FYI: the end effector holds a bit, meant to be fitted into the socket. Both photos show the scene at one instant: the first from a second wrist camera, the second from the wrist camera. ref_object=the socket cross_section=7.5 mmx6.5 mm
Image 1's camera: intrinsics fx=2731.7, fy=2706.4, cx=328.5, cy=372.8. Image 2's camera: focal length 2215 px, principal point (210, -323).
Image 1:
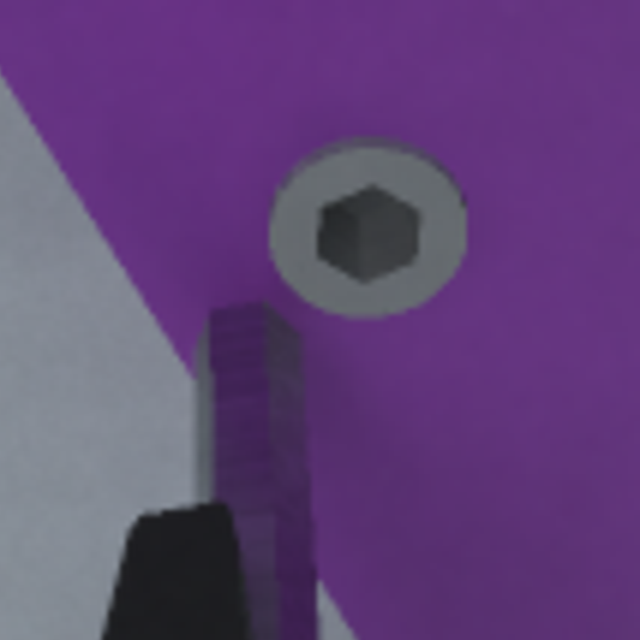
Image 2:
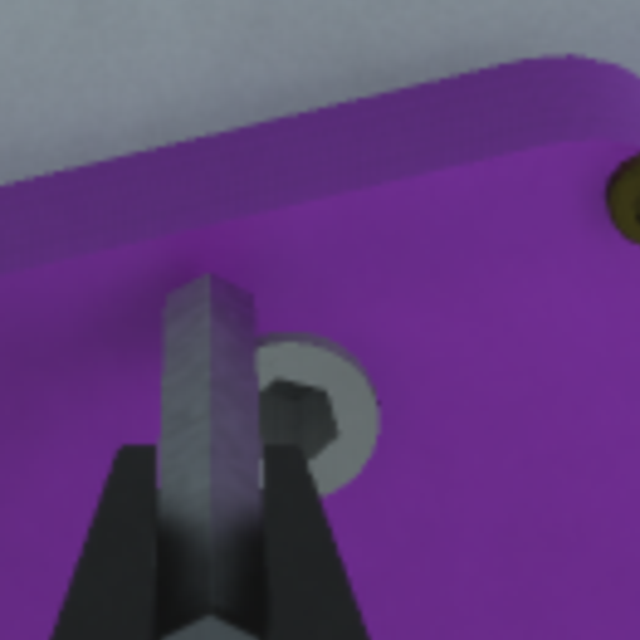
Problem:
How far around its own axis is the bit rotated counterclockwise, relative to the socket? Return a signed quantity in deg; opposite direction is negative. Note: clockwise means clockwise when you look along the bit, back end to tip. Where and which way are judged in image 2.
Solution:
-15
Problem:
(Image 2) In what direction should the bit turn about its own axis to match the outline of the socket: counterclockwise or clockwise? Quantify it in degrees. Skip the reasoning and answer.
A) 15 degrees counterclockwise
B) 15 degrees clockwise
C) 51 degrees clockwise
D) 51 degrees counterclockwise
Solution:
A
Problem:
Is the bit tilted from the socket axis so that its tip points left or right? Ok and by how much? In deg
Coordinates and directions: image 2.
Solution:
0 degrees
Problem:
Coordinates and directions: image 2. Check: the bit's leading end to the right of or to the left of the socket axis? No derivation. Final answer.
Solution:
left
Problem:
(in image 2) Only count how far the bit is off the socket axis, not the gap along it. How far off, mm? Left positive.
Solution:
5.3 mm
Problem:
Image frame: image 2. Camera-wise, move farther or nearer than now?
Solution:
Farther
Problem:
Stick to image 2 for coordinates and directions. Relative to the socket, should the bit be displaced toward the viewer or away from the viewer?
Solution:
Away from the viewer
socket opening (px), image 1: (368, 234)
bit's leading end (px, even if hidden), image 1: (246, 340)
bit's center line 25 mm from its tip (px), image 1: (254, 578)
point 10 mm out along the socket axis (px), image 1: (377, 319)
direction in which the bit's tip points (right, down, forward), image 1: [-0.04, -0.56, 0.83]
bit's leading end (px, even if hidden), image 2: (210, 315)
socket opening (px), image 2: (289, 423)
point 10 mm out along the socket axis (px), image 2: (294, 509)
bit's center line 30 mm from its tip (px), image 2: (210, 596)
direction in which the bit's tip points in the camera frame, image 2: [0.00, -0.25, 0.97]
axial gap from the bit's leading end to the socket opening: 1.0 mm
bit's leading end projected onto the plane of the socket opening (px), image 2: (210, 307)
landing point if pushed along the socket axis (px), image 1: (246, 331)
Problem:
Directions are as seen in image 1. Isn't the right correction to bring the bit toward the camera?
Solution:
Yes
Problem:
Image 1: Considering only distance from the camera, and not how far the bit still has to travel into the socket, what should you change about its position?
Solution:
Move it closer to the camera
